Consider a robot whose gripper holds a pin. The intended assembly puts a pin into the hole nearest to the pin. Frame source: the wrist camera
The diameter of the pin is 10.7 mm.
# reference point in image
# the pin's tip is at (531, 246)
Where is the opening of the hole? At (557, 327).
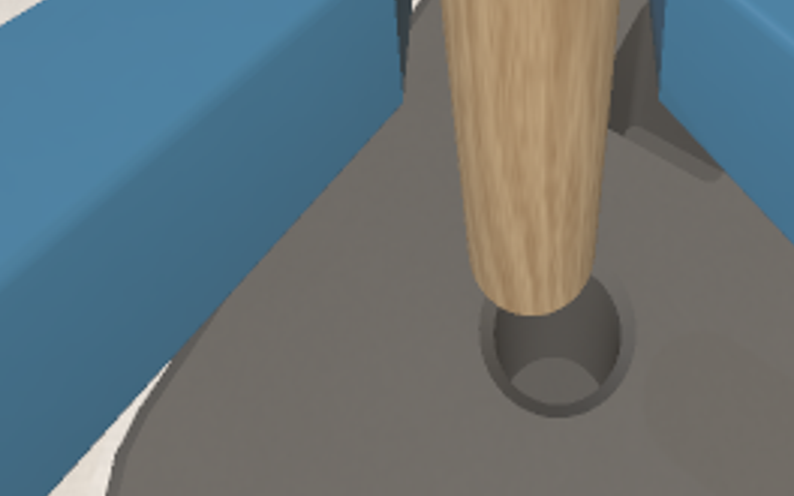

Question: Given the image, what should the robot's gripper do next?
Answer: Shift the pin 2.3 mm right and 3.9 mm towards the camera. Then push it straight in.
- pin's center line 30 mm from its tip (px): (531, 94)
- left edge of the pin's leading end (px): (468, 245)
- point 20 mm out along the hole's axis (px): (560, 249)
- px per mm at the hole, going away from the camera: 12.6
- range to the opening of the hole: 12.8 cm
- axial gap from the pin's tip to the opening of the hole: 8.4 mm
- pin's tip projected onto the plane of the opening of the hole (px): (532, 278)
